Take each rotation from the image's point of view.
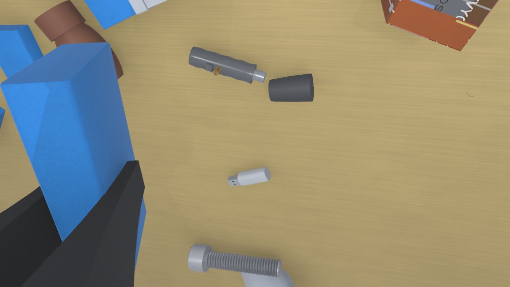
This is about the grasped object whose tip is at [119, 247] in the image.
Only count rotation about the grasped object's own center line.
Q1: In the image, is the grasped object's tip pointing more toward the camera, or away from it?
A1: away
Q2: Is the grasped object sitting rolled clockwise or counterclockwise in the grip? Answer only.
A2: counterclockwise
